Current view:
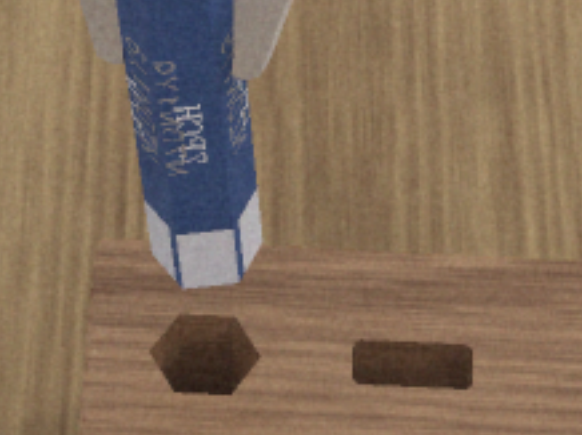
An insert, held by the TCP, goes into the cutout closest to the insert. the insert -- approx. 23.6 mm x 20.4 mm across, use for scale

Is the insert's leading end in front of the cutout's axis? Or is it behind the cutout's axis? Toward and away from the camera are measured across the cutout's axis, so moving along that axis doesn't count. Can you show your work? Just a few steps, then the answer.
Leading end at (207, 247), cutout at (205, 354)
Gap along the axis ≈ 27.8 mm
Pushed straight in, it lands at (204, 326)
Its miss has a component of 27.7 px away from the viewer
Scale that way ≈ 3.73 px/mm
Offset = 27.7 / 3.73 = 7.4 mm
Answer: Behind
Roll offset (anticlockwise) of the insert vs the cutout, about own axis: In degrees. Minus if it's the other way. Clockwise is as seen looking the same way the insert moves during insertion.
+7
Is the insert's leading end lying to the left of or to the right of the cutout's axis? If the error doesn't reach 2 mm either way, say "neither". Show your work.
Leading end at (207, 247), cutout at (205, 354)
Gap along the axis ≈ 27.8 mm
Pushed straight in, it lands at (204, 326)
Its miss has a component of 1.0 px to the left
Scale that way ≈ 4.6 px/mm
Offset = 1.0 / 4.6 = 0.2 mm
Answer: neither
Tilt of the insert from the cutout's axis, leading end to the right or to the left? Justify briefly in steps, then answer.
Leading end at (207, 247)
50 mm back along its center line: (188, 94)
If it were straight, that would be at (211, 93)
The difference has a component of 23.2 px to the left
At about 5.01 px/mm, that's 23.2 / 5.01 = 4.6 mm
Its upper end leans asin(4.6 / 50) = 5° that way, so its leading end points to the right
Answer: Right
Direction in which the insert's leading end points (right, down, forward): [0.07, 0.67, 0.74]
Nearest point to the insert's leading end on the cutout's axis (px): (207, 275)
